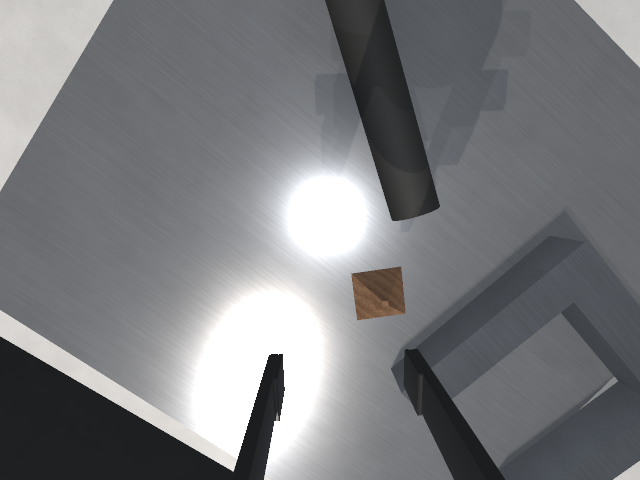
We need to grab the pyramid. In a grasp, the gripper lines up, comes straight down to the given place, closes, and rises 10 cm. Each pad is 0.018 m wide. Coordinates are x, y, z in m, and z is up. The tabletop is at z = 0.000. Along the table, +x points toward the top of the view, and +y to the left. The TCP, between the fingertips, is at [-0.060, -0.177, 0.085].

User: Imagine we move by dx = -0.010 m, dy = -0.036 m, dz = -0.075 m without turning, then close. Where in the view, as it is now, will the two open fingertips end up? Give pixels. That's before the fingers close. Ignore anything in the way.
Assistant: [345, 317] and [418, 314]

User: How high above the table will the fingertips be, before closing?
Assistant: 0.010 m

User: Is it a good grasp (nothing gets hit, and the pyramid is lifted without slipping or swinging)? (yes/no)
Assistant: no

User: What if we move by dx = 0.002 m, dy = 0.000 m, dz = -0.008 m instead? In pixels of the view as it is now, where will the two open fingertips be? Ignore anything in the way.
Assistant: [286, 357] and [398, 353]

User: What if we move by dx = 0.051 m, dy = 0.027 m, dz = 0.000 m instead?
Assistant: [216, 262] and [345, 257]
